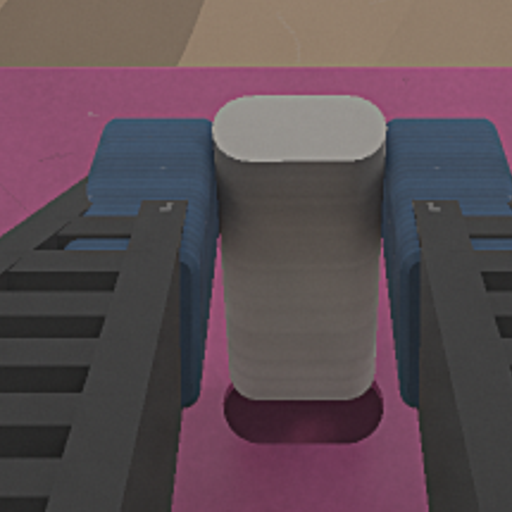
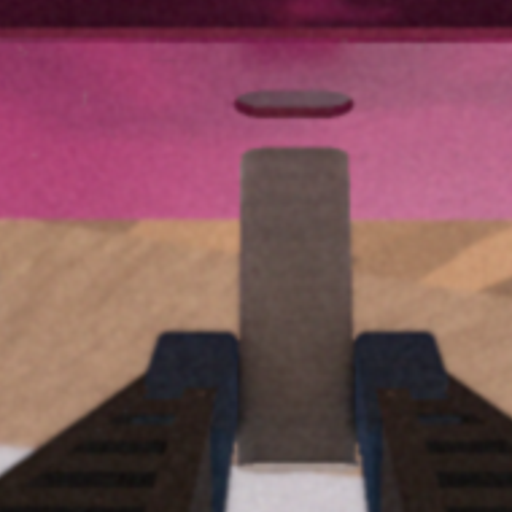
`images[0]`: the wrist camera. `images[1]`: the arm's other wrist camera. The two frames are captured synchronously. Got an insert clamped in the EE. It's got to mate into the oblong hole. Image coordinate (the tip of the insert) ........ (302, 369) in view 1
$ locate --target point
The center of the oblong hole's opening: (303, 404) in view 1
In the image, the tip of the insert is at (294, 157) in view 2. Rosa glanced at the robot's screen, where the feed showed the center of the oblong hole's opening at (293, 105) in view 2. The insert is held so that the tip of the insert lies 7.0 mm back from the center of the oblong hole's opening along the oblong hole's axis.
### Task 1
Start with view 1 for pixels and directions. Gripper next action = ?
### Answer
It's lined up and straight, so slide it straight in.
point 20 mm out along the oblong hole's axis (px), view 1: (303, 286)
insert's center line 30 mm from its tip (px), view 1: (299, 171)
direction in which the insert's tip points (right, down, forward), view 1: [0.01, 0.73, 0.69]
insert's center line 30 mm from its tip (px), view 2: (296, 415)
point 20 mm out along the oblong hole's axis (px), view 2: (293, 264)
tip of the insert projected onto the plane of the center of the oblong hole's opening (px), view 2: (294, 103)
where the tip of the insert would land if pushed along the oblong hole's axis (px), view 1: (302, 407)
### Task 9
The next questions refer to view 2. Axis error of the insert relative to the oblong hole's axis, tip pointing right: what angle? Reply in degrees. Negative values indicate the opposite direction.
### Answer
-0.4
